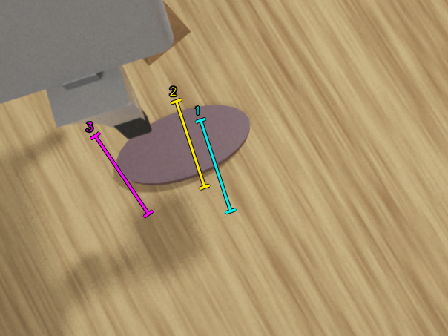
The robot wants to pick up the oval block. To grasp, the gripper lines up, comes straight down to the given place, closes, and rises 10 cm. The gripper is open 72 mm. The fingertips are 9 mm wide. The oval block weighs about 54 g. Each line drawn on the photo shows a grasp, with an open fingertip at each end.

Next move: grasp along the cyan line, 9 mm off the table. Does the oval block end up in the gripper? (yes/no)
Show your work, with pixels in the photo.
Open fingertips: (200, 120) and (230, 211)
Way in: a finger hits the oval block at (204, 106).
Answer: no
